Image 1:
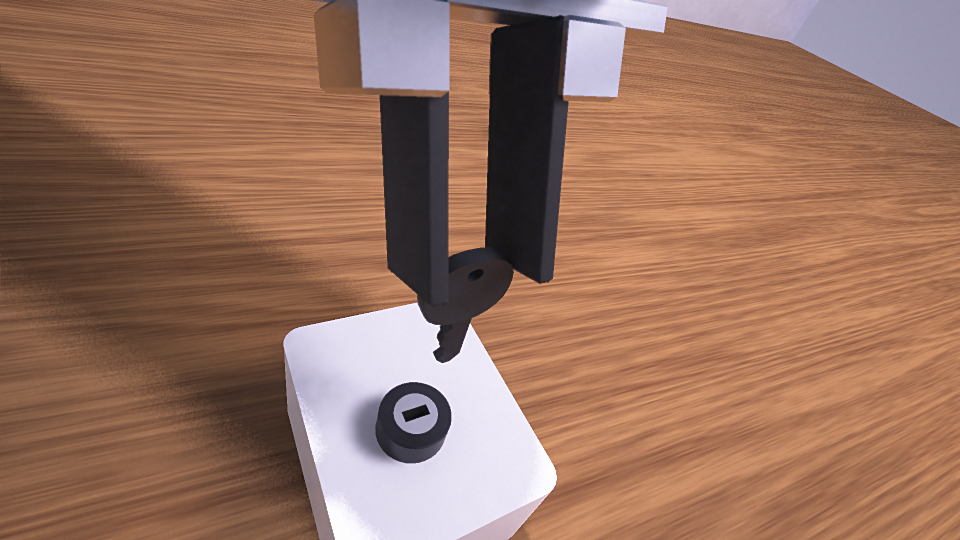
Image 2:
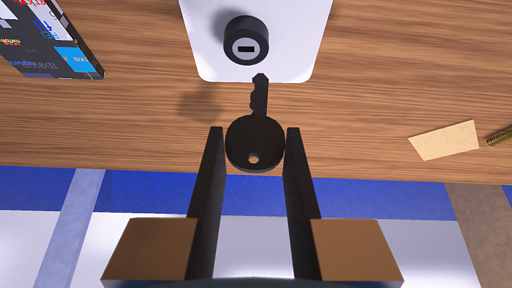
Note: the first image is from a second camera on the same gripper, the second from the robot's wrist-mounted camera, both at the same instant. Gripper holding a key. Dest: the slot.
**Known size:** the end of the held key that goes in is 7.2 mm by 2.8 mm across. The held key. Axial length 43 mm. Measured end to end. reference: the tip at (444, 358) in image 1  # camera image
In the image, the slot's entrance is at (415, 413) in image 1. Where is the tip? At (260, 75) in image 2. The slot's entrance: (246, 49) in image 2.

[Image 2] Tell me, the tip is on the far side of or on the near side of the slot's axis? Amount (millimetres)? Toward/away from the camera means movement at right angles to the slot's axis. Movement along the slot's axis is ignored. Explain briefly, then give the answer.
Image 2: tip at (260, 75), slot at (246, 49)
Image 1: tip at (444, 358), slot at (415, 413)
Let g be the gap along the axis, d the offset away from image 2's camera, and s the offset to the right in image 2
s ≈ 6.8 mm
In image 2 it looks 10.0 mm out along the axis: 0.66 g + 0.75 d - 0.03 s = 10.0
In image 1 it looks 16.2 mm out along the axis: 0.5 g - 0.7 d + 0.51 s = 16.2
Solving: g = 19.9 mm, d = -3.9 mm
Final answer: 3.9 mm to the near side
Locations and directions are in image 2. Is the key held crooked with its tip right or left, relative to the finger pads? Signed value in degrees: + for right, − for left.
4
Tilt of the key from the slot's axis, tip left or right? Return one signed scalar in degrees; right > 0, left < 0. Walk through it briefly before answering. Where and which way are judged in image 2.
Tip at (260, 75)
30 mm back along its center line: (255, 138)
If it were straight, that would be at (260, 136)
The difference has a component of 5.3 px left
At about 2.65 px/mm, that's 5.3 / 2.65 = 2.0 mm
Its tail end leans asin(2.0 / 30) = 4° that way, so its tip points right
Final answer: 4
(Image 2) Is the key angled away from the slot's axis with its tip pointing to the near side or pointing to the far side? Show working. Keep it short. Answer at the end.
Tip at (260, 75)
30 mm back along its center line: (255, 138)
If it were straight, that would be at (260, 136)
The difference has a component of 2.8 px to the far side
At about 1.29 px/mm, that's 2.8 / 1.29 = 2.2 mm
Its tail end leans asin(2.2 / 30) = 4° that way, so its tip points to the near side
Final answer: near side
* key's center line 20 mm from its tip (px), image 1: (456, 317)
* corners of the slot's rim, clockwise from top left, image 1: (401, 412), (425, 404), (430, 413), (405, 422)
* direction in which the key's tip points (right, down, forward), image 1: [-0.22, 0.65, 0.73]
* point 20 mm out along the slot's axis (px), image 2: (245, 81)
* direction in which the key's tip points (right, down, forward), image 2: [0.07, -0.92, 0.40]
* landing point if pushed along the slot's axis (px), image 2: (260, 42)
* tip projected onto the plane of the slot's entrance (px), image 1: (431, 395)
